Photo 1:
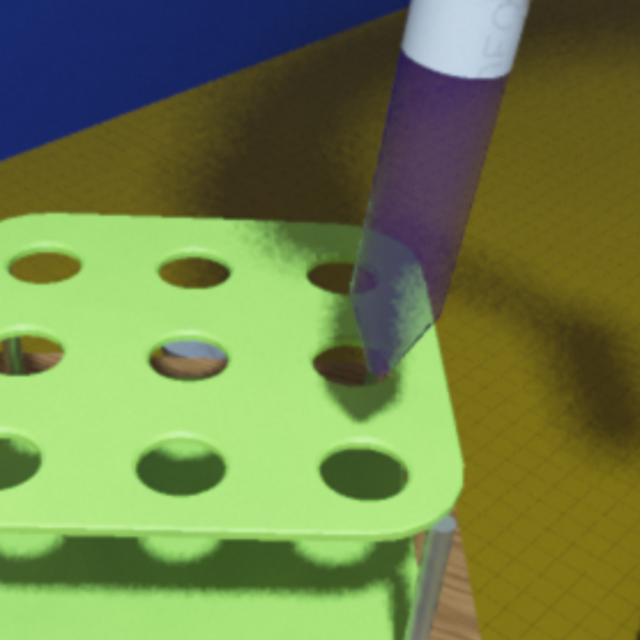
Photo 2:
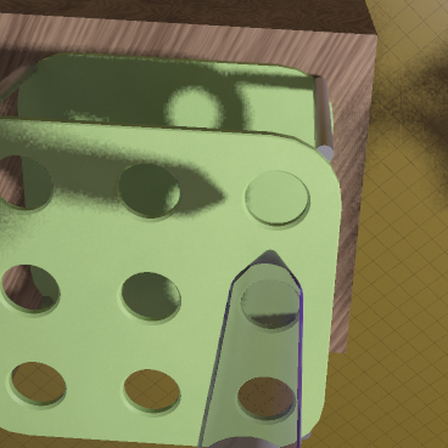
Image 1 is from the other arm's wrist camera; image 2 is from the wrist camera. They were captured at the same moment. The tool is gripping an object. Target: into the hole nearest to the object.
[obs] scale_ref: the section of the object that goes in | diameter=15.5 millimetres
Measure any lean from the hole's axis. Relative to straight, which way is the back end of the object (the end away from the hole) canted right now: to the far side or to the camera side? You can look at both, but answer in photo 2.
Camera side
